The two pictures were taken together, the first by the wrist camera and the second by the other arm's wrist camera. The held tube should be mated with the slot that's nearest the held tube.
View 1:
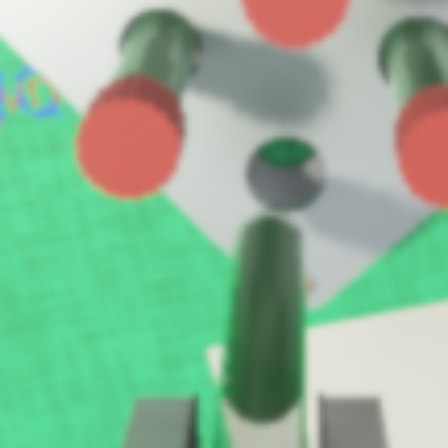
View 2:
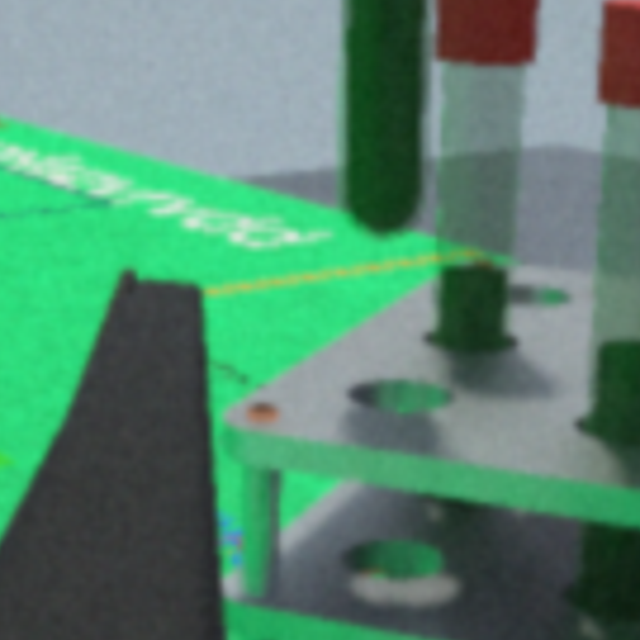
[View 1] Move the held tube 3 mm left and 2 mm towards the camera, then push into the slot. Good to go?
Not yet. That move goes the wrong way. Move the held tube 3 mm right and 2 mm towards the camera. Then slide it straight in.
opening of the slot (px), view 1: (286, 174)
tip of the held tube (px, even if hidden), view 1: (269, 231)
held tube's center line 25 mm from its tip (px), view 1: (266, 298)
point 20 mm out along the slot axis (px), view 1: (285, 216)
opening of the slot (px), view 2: (400, 395)
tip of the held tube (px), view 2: (382, 238)
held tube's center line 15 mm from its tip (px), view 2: (384, 123)
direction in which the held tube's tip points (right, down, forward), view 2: [-0.01, 0.96, 0.27]
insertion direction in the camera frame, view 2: [-0.02, 0.96, 0.27]
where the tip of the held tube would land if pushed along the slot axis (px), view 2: (376, 391)
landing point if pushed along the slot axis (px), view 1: (271, 187)
